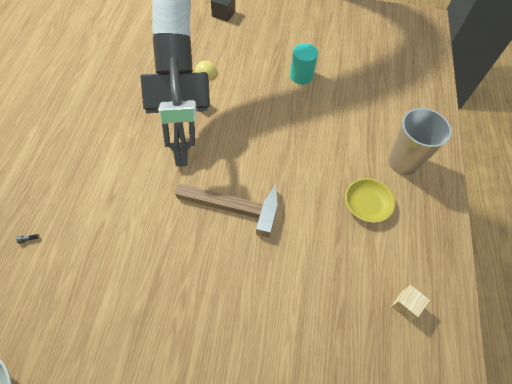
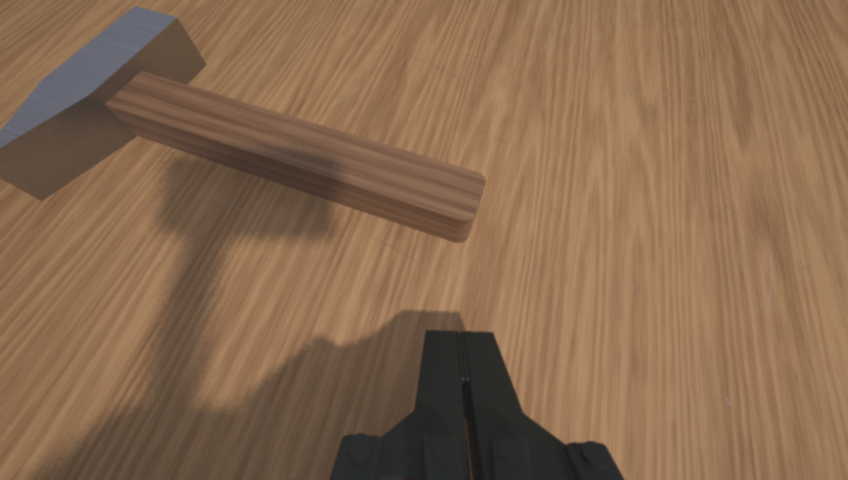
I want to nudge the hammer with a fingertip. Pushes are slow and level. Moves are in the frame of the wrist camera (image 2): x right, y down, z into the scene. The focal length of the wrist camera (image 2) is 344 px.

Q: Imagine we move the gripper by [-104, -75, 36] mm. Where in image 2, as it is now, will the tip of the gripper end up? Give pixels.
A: [183, 128]

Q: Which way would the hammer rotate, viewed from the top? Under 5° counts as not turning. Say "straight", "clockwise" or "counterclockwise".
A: counterclockwise

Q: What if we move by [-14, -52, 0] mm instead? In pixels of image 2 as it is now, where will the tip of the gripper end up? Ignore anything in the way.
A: [408, 169]
